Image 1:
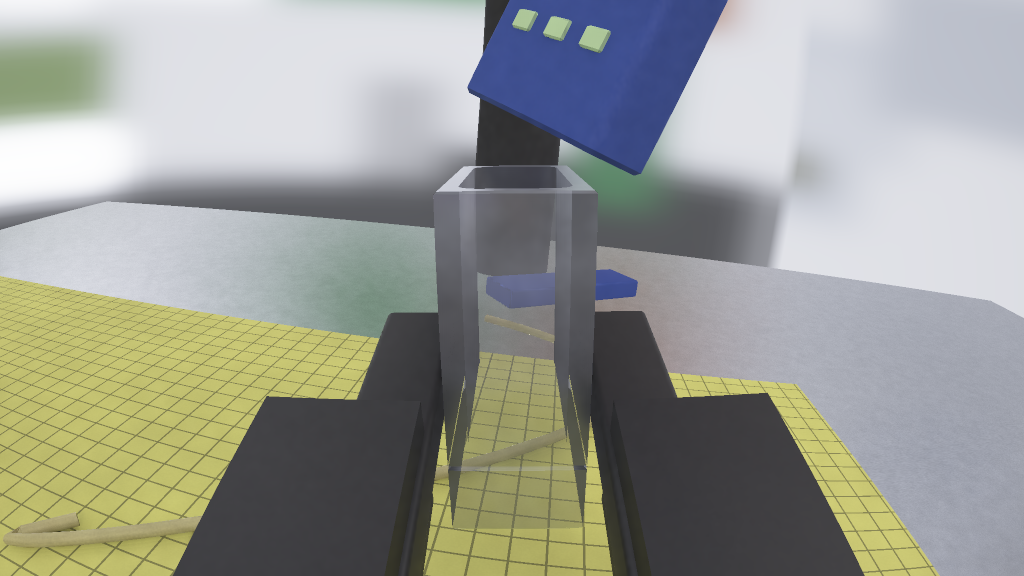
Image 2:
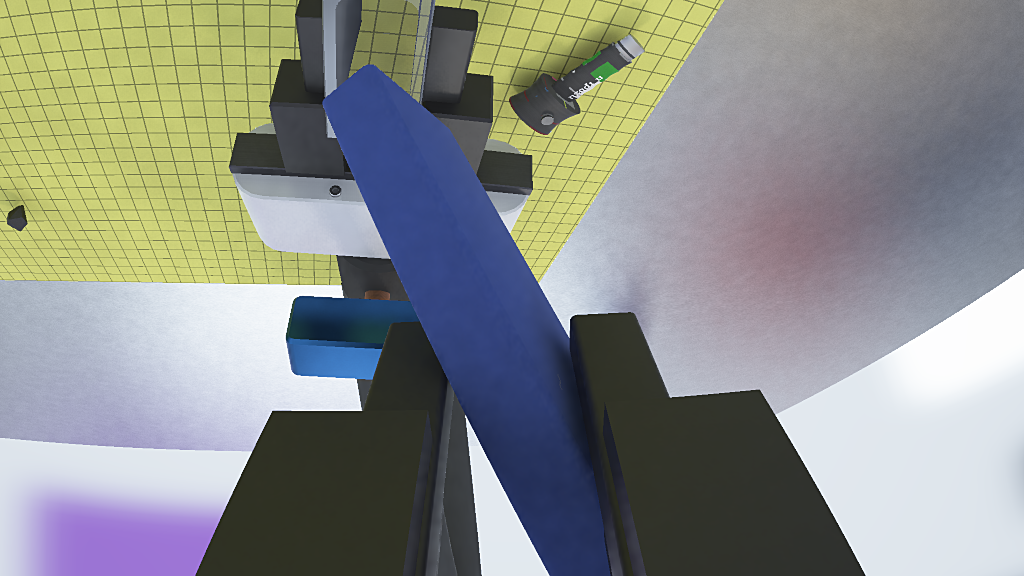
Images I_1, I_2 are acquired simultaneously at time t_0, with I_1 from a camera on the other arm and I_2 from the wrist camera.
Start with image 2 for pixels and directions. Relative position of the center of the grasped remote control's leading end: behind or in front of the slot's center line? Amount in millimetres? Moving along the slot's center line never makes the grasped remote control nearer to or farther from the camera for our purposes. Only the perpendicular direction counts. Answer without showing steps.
5 mm behind

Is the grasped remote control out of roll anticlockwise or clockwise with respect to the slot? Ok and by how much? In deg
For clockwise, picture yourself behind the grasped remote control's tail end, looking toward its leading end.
37° anticlockwise

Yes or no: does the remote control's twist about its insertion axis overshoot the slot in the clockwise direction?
No

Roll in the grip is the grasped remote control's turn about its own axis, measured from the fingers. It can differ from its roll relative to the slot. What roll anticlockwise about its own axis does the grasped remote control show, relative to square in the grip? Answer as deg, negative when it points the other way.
+23
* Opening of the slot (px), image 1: (515, 175)
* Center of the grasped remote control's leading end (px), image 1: (544, 129)
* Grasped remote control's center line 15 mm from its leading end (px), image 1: (580, 55)
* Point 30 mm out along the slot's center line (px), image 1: (513, 20)
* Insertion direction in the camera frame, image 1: [0.01, 0.96, 0.28]
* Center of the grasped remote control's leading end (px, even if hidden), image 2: (390, 116)
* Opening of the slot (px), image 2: (373, 72)
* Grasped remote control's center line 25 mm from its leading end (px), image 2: (432, 195)
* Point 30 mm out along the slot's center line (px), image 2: (357, 165)
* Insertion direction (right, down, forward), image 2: [-0.03, -0.88, 0.48]
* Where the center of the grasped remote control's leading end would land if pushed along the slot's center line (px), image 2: (394, 91)
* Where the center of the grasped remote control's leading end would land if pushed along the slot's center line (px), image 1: (544, 178)

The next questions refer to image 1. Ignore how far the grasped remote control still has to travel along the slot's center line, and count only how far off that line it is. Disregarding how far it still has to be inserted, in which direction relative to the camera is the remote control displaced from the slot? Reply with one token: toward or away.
toward

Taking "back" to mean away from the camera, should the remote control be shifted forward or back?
back
